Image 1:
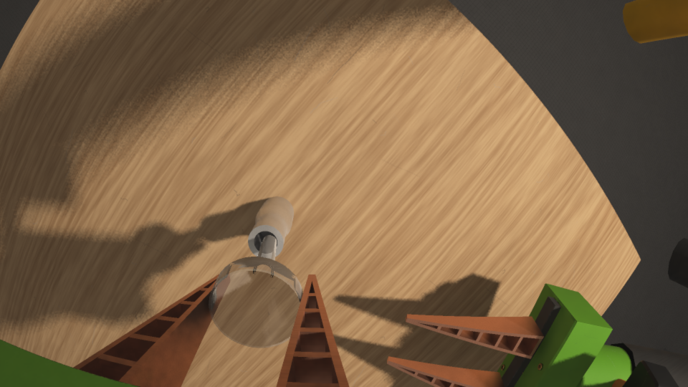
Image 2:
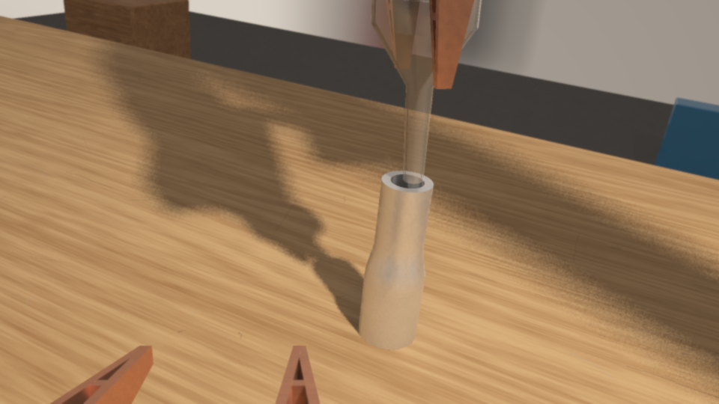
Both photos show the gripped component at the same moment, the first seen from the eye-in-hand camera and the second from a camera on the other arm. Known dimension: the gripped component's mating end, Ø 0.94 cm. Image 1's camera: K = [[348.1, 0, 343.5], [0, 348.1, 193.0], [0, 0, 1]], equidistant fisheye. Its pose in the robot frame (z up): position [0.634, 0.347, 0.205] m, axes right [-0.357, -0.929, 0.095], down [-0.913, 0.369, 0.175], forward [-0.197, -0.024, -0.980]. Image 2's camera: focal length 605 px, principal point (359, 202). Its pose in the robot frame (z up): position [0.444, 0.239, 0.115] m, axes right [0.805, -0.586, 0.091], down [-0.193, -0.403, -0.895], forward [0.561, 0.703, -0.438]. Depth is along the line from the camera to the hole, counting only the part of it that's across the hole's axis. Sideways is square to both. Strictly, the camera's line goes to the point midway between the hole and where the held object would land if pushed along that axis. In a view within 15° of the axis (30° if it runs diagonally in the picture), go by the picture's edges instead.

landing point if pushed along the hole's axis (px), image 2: (412, 184)
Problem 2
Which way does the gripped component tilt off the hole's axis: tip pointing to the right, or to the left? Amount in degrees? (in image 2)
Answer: right, 4°
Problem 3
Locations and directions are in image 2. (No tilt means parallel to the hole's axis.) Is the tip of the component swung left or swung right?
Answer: It's swung right.
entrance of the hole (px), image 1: (265, 242)
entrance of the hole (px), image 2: (407, 181)
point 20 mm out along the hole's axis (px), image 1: (260, 255)
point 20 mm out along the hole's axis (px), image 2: (414, 131)
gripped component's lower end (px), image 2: (413, 179)
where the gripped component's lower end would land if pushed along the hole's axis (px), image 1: (270, 240)
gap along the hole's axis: 1.9 mm
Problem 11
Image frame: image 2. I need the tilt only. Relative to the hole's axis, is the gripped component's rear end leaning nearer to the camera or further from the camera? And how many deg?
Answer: nearer, 3°
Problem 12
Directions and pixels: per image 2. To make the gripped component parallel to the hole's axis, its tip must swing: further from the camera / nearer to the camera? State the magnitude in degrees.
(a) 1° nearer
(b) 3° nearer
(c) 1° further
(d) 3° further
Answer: b
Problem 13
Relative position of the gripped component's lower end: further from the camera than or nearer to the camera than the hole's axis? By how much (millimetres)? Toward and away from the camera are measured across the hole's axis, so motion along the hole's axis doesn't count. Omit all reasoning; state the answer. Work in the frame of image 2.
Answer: nearer, 1.9 mm
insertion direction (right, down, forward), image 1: [-0.09, -0.17, 0.98]
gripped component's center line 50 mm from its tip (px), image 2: (422, 45)
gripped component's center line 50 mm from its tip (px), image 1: (260, 288)
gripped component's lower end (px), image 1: (269, 241)
